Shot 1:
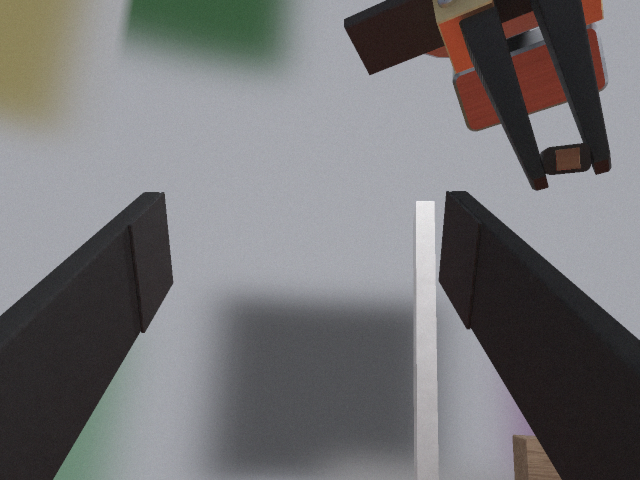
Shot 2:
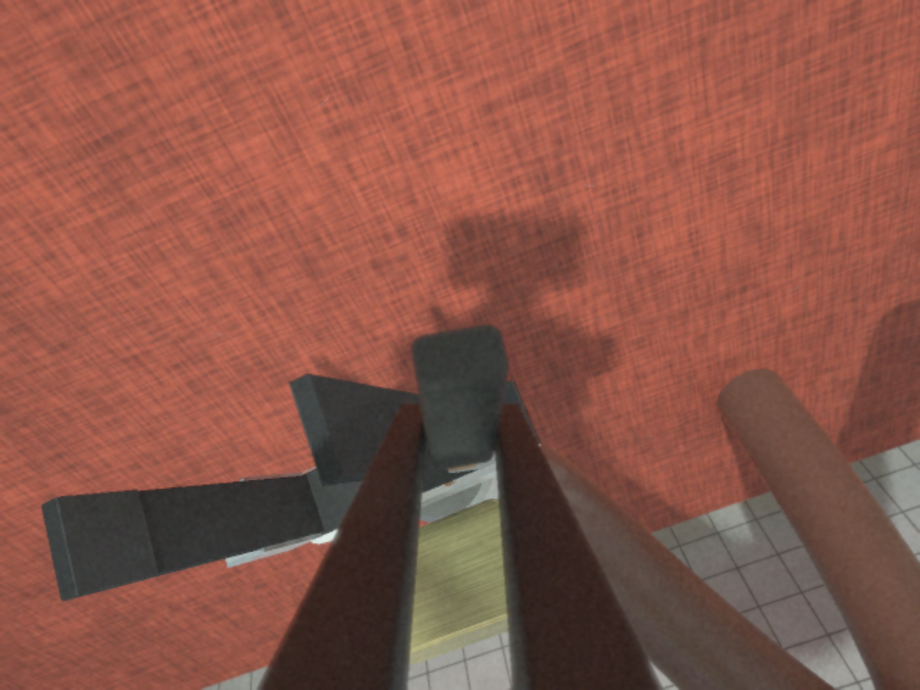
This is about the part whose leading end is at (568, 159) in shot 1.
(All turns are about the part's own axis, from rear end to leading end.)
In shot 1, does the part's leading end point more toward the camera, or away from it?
Toward
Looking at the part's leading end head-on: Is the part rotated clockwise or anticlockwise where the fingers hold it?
Clockwise
